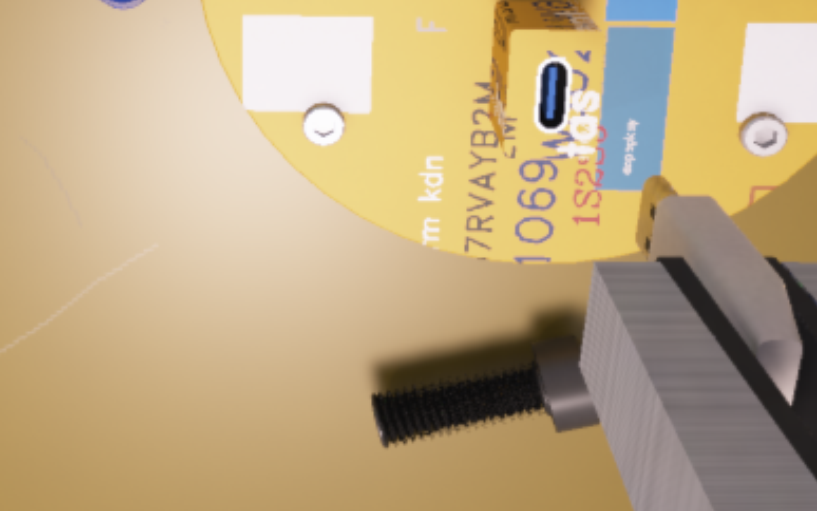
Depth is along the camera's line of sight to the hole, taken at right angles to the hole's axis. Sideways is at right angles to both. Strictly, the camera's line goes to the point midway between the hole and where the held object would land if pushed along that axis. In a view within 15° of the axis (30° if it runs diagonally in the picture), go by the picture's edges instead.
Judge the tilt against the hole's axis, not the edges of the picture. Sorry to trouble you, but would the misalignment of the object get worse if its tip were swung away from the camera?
No
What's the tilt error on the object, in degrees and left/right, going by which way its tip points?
2.9° left
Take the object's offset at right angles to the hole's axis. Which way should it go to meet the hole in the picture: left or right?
Left
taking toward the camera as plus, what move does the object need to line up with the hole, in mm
+2 mm
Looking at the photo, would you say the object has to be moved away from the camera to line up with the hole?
No
